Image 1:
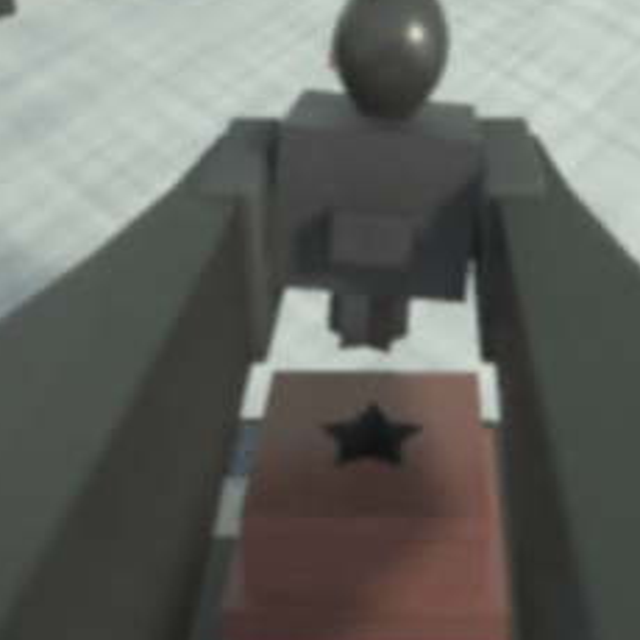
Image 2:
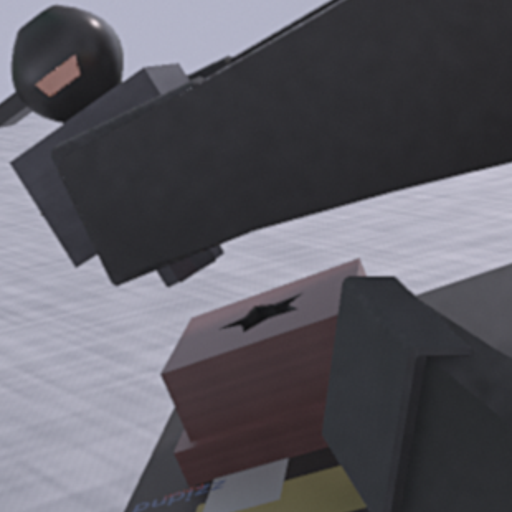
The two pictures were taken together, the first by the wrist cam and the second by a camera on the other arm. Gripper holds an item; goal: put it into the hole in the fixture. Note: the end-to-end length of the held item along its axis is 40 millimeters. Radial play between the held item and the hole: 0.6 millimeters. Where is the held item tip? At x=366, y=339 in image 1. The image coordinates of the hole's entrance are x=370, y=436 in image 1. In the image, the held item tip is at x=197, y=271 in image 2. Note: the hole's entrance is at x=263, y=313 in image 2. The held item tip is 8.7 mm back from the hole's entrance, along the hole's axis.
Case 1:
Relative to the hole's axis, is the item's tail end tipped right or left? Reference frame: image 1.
right
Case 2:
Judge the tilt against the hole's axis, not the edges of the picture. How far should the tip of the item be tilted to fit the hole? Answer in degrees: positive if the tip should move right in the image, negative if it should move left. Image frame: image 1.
+5.3°
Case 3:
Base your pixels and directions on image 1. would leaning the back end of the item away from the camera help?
no
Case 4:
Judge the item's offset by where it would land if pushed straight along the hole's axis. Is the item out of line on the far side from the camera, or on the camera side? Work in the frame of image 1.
On the far side from the camera, 5.8 mm.
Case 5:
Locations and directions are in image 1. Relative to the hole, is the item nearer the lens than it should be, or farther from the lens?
Farther
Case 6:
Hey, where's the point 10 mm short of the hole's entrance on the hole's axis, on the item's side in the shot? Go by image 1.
x=369, y=358
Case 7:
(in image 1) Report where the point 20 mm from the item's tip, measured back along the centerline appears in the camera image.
x=381, y=162
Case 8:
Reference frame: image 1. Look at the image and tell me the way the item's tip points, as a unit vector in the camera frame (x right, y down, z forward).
[-0.09, 0.97, 0.23]
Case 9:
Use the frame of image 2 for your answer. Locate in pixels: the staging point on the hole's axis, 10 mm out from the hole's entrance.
x=234, y=246
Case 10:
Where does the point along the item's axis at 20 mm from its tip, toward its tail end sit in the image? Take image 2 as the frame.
x=117, y=145
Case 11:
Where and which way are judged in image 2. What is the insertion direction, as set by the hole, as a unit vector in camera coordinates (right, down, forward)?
[0.42, 0.89, 0.15]
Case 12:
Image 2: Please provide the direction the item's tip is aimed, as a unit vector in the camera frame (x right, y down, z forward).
[0.53, 0.85, 0.00]
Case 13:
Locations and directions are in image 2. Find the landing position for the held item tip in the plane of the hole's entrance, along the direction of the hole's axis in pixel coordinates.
x=222, y=329
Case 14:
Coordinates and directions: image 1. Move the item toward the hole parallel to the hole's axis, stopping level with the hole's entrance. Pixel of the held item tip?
x=367, y=404
